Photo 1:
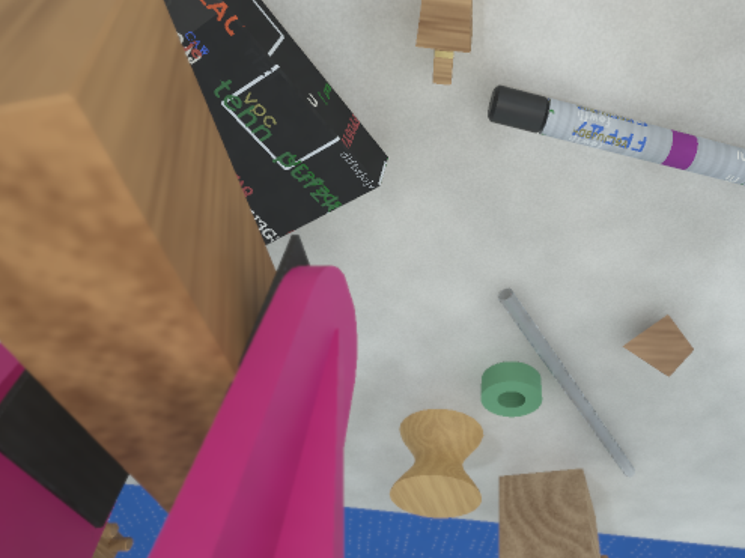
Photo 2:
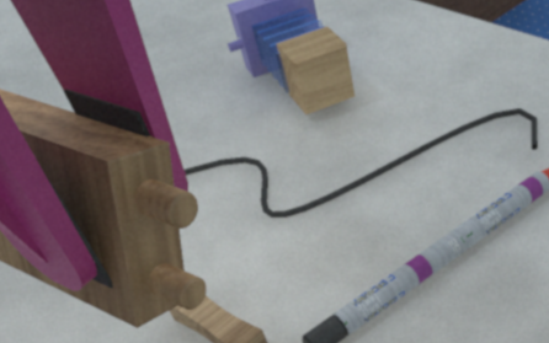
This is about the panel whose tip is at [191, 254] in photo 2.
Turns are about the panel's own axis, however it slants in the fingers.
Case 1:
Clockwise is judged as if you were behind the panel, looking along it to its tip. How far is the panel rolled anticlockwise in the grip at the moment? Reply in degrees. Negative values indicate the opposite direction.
19
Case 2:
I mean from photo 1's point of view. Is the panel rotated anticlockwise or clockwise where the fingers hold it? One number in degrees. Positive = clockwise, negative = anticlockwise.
-19
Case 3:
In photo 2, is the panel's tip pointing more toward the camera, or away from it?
Toward
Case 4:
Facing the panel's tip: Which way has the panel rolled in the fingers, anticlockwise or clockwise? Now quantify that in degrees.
Clockwise, 19°
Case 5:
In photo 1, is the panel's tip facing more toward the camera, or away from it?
Away
